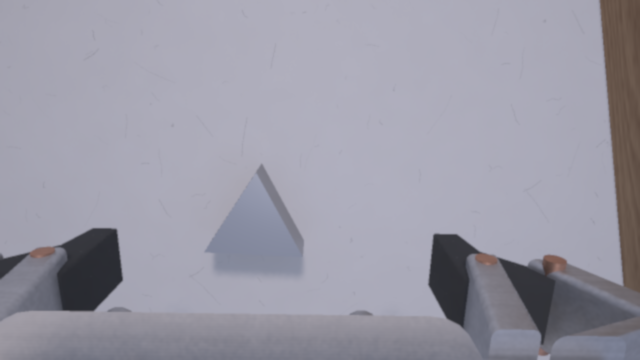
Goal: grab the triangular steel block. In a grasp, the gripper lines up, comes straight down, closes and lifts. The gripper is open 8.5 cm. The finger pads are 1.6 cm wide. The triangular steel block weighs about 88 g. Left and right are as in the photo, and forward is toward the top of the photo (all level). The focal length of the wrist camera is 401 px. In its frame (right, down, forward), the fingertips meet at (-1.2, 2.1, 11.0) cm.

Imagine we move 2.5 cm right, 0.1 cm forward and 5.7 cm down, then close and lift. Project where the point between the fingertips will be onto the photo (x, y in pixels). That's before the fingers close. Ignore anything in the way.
(350, 193)

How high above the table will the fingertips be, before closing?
0.7 cm

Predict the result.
A finger hits the triangular steel block on the way in.
